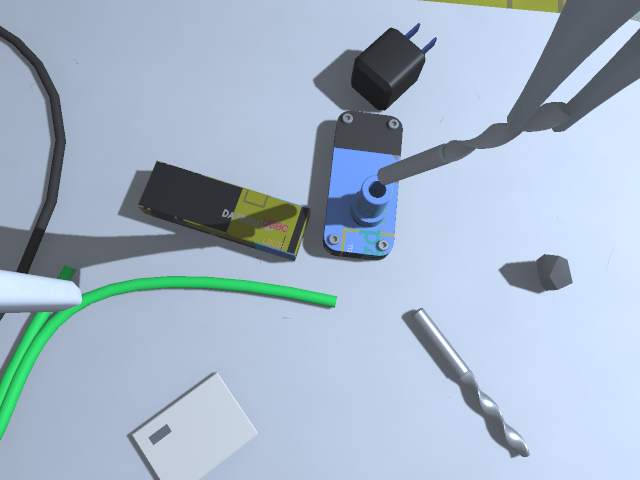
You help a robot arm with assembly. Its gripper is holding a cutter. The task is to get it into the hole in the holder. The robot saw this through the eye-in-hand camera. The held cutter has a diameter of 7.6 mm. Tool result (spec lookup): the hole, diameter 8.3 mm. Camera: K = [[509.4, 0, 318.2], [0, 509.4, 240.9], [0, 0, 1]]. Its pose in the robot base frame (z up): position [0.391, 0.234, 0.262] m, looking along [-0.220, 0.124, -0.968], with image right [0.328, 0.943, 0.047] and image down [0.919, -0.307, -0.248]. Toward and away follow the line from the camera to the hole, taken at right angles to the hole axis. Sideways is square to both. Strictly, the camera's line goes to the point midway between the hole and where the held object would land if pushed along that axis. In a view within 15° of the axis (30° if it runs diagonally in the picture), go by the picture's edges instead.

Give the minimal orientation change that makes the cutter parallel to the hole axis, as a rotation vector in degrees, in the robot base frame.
[25, -15, 0]
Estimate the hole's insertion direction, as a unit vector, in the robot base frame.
[0.00, 0.00, -1.00]
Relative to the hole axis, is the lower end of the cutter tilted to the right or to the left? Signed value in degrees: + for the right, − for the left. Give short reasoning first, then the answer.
Lower end at (383, 176)
50 mm back along its center line: (472, 143)
If it were straight, that would be at (408, 121)
The difference has a component of 69.4 px to the right
At about 2.97 px/mm, that's 69.4 / 2.97 = 23.4 mm
Its tail end leans asin(23.4 / 50) = 28° that way, so its lower end points to the left
Answer: -28
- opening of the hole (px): (377, 189)
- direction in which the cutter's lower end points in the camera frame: [-0.51, 0.12, 0.85]
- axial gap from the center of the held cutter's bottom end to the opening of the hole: 15.7 mm
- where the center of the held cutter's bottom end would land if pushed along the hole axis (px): (377, 189)
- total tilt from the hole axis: 29°
